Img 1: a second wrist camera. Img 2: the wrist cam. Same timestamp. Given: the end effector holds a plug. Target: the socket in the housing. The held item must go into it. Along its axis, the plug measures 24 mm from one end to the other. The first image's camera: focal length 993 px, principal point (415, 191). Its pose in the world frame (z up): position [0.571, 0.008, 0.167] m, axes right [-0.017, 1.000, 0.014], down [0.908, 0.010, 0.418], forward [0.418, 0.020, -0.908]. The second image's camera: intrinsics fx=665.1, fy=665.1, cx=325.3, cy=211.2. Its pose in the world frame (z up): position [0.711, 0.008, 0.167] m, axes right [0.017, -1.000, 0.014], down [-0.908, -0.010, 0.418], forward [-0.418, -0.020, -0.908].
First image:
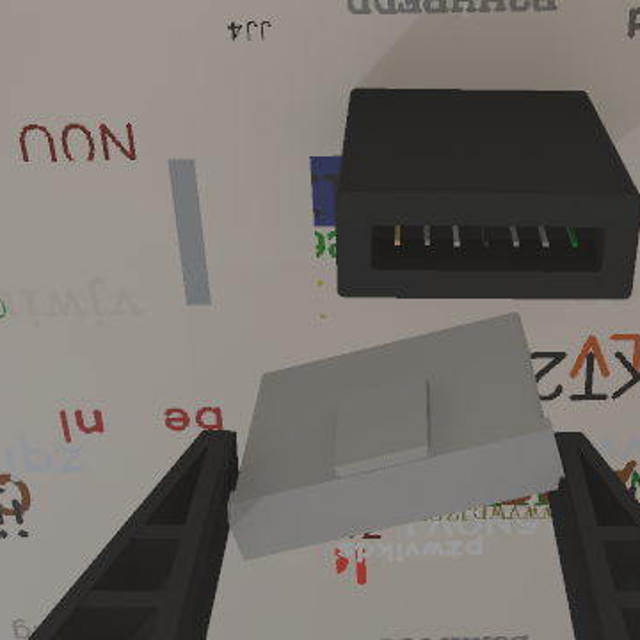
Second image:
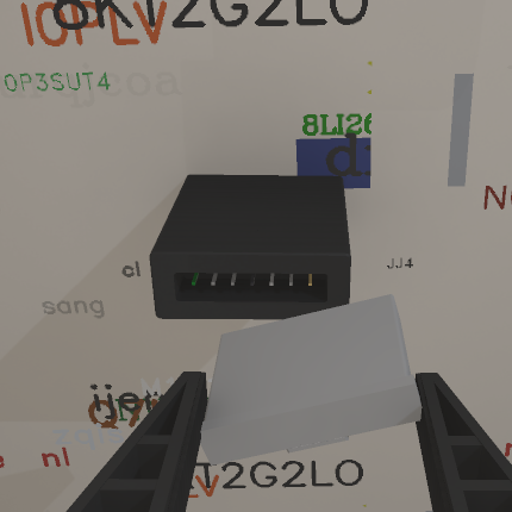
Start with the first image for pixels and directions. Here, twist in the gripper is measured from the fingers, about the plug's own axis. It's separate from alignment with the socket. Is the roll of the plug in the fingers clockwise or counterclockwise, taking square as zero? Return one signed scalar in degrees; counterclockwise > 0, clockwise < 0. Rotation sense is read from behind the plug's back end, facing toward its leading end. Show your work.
Across its leading end, its midline runs from (269, 395) to (524, 333)
Square in the fingers, that would run from (262, 363) to (527, 365)
So it's rolled about 16° counterclockwise
So: 16

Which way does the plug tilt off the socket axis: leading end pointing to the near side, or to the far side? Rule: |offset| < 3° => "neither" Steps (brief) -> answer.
Leading end at (395, 364)
20 mm back along its center line: (394, 469)
If it were straight, that would be at (394, 475)
The difference has a component of 5.8 px to the near side
At about 7.64 px/mm, that's 5.8 / 7.64 = 0.8 mm
Its back end leans asin(0.8 / 20) = 2° that way, so its leading end points to the far side
So: neither

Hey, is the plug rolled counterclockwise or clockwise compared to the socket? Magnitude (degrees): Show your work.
Across its leading end, its midline runs from (269, 395) to (524, 333)
Matched to the socket, that would run from (262, 363) to (527, 365)
So it's rolled about 16° counterclockwise
So: Counterclockwise, 16°

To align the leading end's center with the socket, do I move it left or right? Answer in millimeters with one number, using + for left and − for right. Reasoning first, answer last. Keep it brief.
Leading end at (395, 364), socket at (487, 248)
Gap along the axis ≈ 21.5 mm
Pushed straight in, it lands at (396, 277)
Its miss has a component of 93.3 px left
Scale that way ≈ 7.1 px/mm
Offset = 93.3 / 7.1 = 13.1 mm
So: -13.1

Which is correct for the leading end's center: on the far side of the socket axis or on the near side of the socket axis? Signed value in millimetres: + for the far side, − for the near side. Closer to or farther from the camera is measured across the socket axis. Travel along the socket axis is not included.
3.4

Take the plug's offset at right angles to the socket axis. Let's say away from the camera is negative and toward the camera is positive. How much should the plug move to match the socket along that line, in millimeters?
+3.4 mm

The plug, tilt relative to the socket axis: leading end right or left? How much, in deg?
0°
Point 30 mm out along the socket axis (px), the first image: (508, 374)
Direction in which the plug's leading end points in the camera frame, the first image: [-0.01, -0.38, 0.92]
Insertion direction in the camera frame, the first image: [-0.01, -0.42, 0.91]
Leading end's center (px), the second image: (310, 327)
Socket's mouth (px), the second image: (251, 287)
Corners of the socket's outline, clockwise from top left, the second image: (173, 272), (328, 273), (327, 302), (175, 301)
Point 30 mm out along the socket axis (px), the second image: (236, 378)
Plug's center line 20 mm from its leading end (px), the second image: (309, 406)
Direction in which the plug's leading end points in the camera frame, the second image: [-0.02, -0.45, 0.89]
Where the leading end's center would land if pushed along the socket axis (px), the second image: (311, 269)

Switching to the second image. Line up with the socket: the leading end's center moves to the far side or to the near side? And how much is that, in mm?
Far side, 5.8 mm

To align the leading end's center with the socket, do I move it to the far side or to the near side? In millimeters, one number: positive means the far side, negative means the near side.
5.8
